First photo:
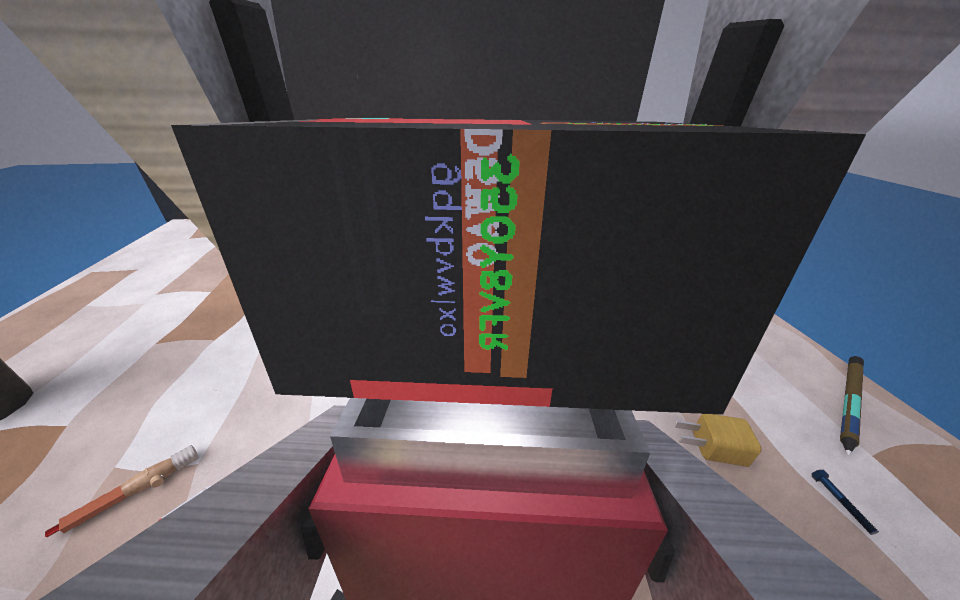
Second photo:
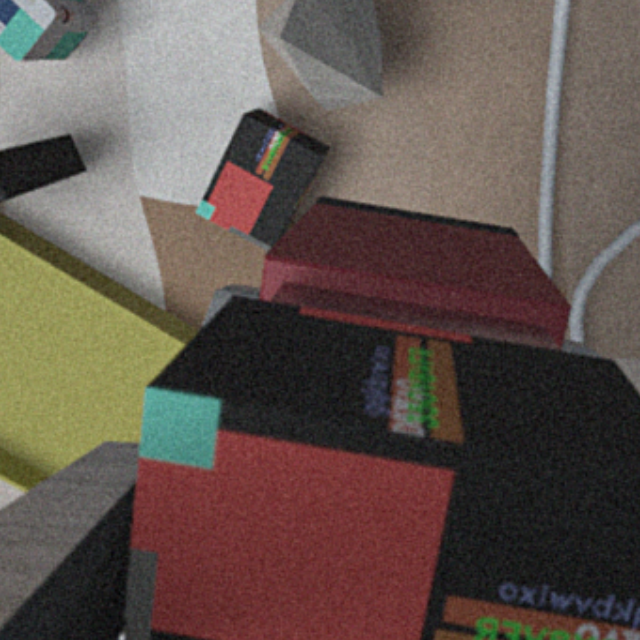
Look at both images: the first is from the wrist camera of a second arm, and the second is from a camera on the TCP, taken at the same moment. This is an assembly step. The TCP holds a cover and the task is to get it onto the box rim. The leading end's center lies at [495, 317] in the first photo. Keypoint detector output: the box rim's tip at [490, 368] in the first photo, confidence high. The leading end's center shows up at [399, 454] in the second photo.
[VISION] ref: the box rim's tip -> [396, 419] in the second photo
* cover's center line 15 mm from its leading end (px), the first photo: [499, 213]
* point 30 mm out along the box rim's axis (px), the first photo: [497, 161]
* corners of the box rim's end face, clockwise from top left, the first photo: [392, 317], [593, 325], [650, 452], [329, 436]
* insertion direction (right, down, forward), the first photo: [-0.01, 0.87, 0.49]
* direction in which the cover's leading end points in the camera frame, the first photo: [-0.01, 0.87, 0.49]
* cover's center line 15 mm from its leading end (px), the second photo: [394, 537]
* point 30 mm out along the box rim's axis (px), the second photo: [387, 584]
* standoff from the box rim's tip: 9.1 mm
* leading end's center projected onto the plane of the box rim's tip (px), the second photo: [400, 417]
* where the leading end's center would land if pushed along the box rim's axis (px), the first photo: [493, 367]

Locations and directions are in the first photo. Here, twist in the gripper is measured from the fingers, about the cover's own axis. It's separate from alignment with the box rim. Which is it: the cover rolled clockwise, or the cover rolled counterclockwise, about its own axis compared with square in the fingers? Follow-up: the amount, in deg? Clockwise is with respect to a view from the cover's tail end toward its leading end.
7 degrees clockwise

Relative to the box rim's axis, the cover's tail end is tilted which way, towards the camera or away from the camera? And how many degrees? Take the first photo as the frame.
0 degrees

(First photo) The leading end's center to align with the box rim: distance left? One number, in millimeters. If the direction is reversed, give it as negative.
0.5
